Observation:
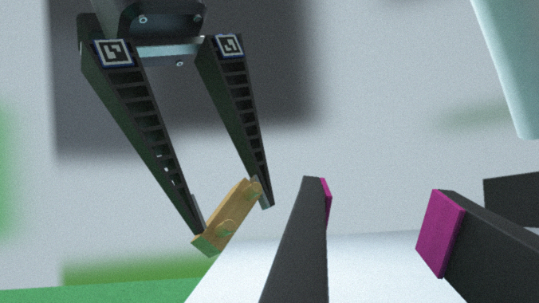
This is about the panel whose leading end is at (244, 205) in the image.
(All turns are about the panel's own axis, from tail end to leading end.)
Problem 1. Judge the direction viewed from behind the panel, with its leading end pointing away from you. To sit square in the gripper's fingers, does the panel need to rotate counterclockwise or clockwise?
Counterclockwise

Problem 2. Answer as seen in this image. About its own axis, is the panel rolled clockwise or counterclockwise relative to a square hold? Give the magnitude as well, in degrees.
31° counterclockwise

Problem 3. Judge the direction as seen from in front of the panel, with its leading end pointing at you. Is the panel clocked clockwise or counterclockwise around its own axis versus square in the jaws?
Counterclockwise

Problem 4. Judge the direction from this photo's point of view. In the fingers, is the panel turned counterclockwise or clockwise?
Counterclockwise
